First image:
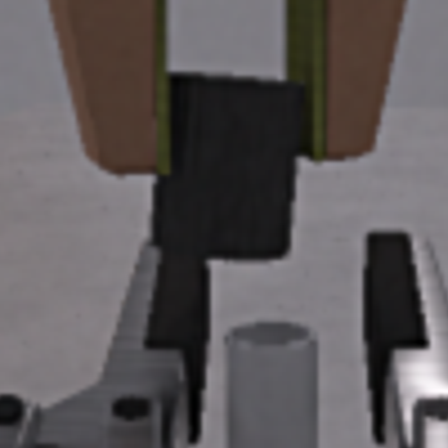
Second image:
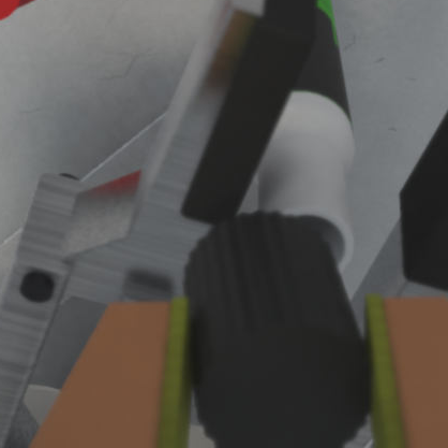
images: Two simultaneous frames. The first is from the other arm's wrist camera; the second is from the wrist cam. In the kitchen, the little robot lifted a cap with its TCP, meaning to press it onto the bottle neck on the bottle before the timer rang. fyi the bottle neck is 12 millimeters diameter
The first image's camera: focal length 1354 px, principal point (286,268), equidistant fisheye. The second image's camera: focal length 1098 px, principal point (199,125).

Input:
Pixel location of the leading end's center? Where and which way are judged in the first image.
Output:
(219,248)
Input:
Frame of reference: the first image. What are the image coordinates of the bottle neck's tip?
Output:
(271,333)
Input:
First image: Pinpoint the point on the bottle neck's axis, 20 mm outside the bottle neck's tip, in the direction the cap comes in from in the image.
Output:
(270,180)
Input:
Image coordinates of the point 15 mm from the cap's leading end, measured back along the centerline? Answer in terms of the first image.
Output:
(229,131)
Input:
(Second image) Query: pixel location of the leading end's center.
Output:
(259,277)
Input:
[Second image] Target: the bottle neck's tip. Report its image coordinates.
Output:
(306,247)
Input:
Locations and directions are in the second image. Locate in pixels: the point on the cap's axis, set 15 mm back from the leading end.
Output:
(277,356)
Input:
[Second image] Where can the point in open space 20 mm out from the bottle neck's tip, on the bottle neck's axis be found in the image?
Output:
(313,350)
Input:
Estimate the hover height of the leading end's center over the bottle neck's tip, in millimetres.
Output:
10.9 mm
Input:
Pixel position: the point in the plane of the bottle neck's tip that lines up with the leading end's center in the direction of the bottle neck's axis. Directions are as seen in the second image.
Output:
(259,226)
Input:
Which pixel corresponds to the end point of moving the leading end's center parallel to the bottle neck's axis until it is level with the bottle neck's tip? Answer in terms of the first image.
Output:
(220,330)
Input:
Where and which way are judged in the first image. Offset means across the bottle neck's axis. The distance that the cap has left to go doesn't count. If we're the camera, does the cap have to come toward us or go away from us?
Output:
toward us
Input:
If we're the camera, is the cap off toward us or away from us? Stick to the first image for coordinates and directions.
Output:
away from us
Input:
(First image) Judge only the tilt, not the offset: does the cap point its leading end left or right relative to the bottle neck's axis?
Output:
Left
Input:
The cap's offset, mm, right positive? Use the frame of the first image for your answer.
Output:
-6.6 mm
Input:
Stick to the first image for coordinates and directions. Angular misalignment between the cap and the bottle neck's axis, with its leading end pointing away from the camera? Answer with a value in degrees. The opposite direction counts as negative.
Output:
-5
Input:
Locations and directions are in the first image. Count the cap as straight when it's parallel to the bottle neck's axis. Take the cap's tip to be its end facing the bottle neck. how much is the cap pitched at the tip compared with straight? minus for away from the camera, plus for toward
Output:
+5°
